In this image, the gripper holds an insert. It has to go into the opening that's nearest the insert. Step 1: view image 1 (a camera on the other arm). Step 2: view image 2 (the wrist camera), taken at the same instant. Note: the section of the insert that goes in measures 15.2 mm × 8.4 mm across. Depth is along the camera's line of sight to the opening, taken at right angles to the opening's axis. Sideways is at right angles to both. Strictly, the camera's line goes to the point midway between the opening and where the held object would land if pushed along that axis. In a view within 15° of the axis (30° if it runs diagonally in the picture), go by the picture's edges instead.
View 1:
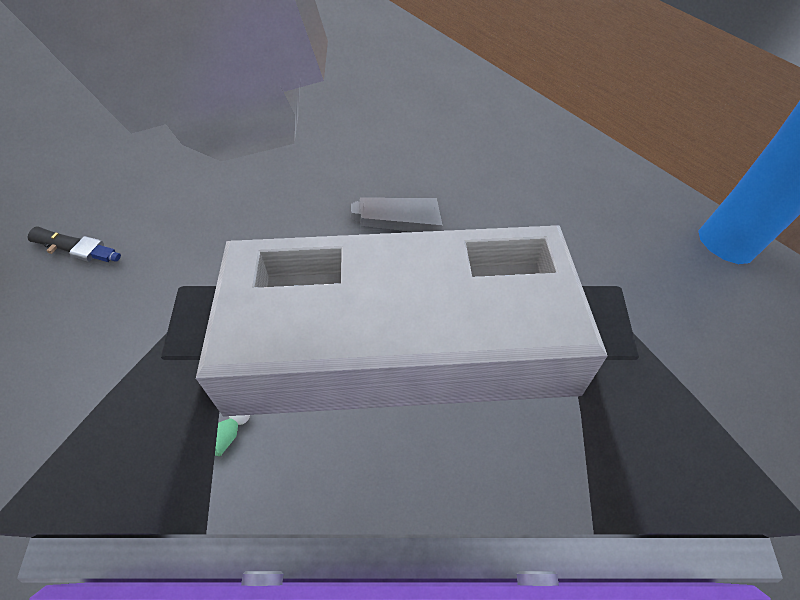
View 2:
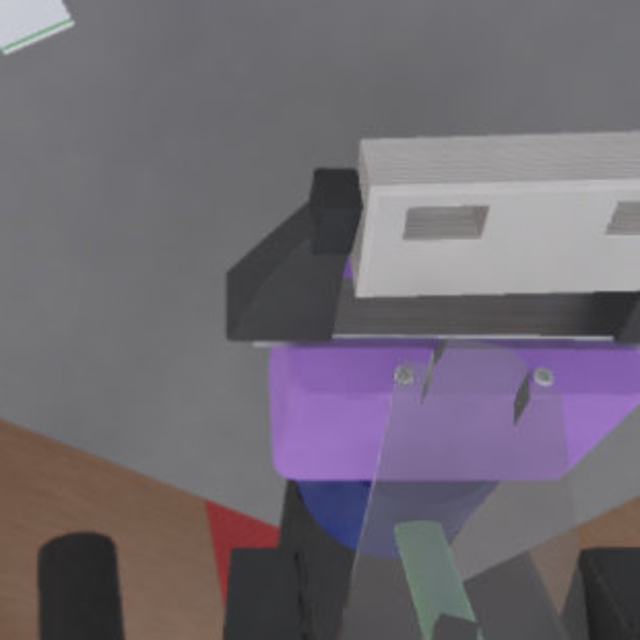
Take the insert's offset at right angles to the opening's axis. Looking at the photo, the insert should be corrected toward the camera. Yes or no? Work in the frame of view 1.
No
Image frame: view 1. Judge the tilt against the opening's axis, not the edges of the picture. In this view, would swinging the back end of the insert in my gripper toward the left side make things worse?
Yes
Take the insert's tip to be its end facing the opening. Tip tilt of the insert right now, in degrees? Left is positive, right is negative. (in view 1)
-15°
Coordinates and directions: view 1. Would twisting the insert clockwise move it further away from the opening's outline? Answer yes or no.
Yes
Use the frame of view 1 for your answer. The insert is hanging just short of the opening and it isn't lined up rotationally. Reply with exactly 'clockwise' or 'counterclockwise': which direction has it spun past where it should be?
clockwise
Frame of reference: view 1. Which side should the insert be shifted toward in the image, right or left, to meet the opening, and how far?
Right, 1 mm
